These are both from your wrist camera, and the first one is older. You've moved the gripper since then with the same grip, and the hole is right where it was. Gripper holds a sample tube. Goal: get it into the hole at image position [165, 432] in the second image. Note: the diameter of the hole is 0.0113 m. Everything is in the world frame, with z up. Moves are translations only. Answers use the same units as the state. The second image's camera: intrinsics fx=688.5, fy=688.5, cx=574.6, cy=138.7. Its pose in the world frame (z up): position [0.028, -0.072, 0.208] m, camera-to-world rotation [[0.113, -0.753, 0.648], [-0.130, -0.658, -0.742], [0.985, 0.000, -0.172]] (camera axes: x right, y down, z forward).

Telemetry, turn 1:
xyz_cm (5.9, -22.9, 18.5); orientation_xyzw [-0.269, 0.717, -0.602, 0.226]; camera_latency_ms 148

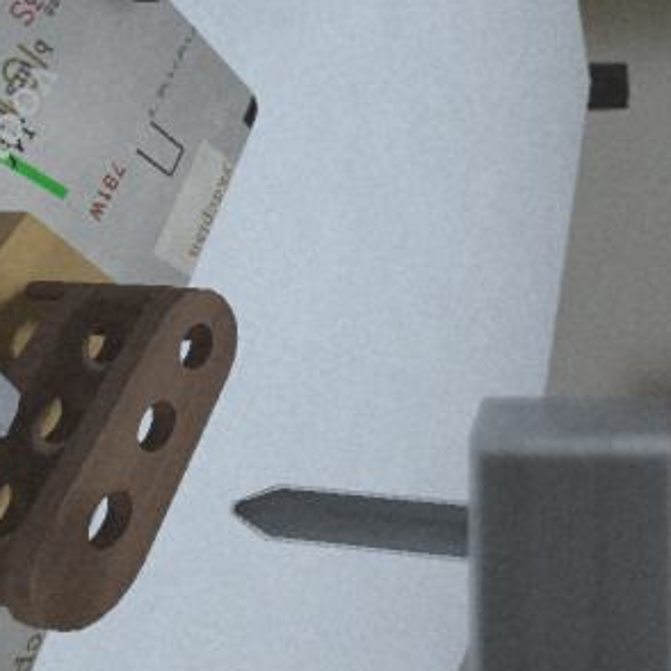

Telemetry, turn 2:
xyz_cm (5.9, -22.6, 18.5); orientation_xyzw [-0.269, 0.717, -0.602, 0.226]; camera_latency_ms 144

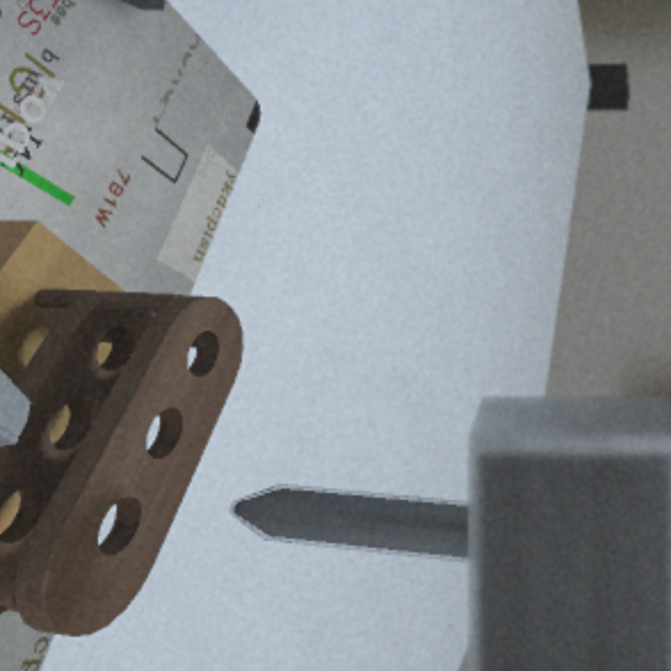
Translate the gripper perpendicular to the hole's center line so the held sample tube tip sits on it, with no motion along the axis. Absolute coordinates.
(7.4, -23.0, 18.5)
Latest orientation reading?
[-0.269, 0.717, -0.602, 0.226]
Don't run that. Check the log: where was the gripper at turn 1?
(5.9, -22.9, 18.5)
